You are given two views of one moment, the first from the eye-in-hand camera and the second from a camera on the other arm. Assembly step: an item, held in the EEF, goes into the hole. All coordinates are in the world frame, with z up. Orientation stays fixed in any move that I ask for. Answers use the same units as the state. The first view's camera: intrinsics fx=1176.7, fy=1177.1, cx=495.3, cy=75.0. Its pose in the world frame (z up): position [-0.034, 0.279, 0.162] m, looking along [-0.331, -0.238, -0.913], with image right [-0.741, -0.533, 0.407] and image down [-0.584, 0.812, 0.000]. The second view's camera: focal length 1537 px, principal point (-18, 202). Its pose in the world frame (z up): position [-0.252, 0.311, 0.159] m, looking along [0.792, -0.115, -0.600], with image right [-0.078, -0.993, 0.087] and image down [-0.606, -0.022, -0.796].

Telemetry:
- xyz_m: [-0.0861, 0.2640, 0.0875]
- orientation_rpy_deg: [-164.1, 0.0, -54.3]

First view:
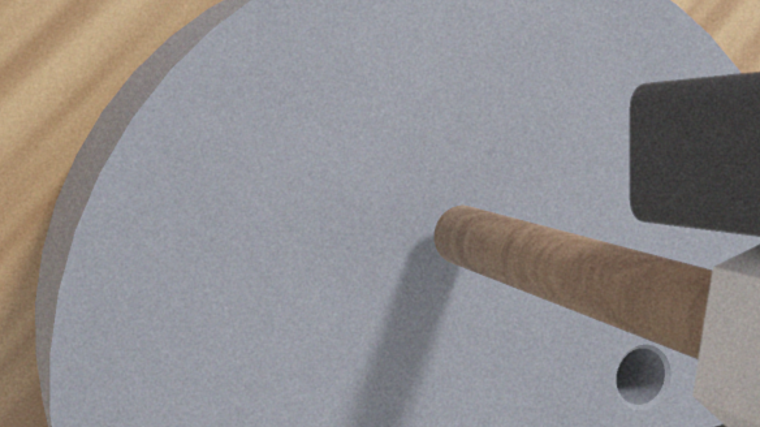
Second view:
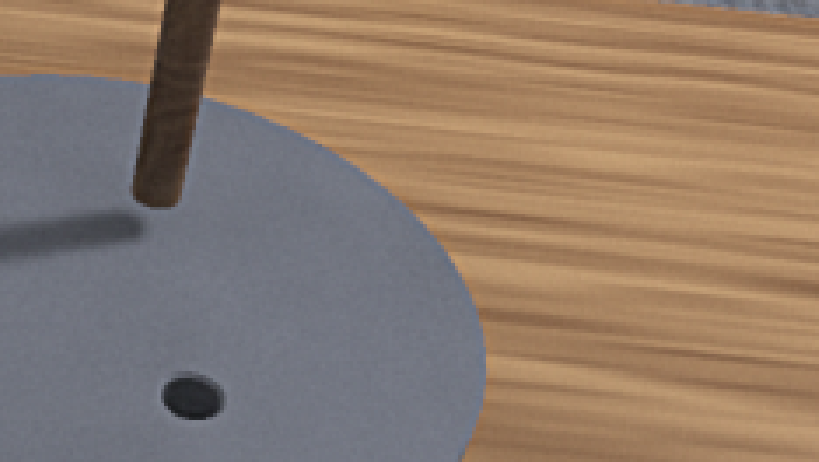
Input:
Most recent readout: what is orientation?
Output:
[-164.1, 0.0, -54.3]
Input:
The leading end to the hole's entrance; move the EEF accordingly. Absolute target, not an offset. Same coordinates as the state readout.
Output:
[-0.1203, 0.2647, 0.0826]
